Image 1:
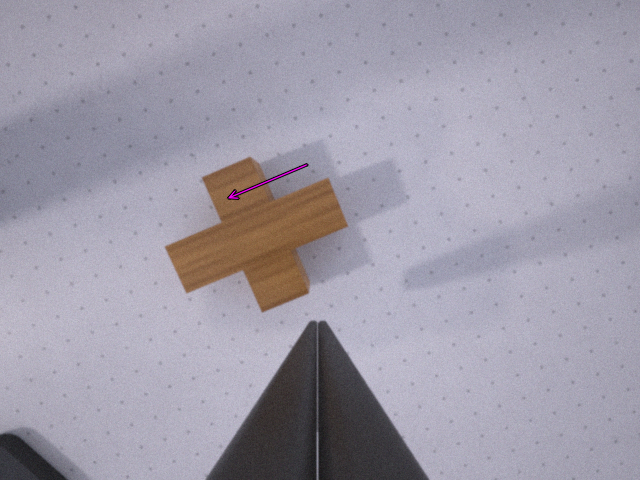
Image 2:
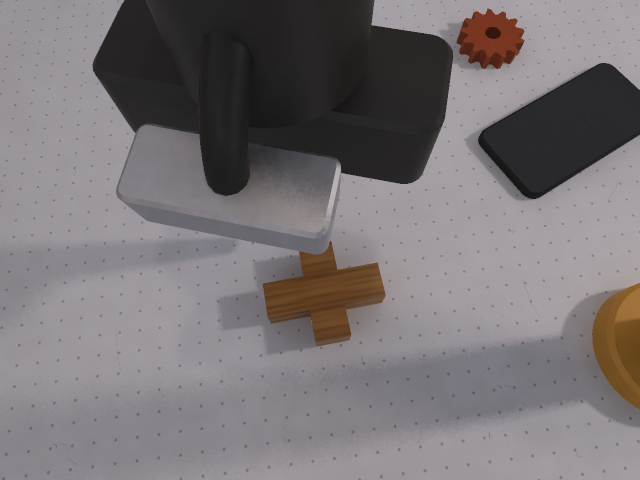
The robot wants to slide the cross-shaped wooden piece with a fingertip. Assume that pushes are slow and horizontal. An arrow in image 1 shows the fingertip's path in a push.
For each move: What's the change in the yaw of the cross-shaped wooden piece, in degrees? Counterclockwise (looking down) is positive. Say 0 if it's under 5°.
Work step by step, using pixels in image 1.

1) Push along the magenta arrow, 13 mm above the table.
Center of mass: (260, 234)
Path: (306, 164) to (229, 197)
Looking along the push, its line passes 22 mm right of the center of mass.
Pushing on the right turns it counterclockwise.
Answer: 29
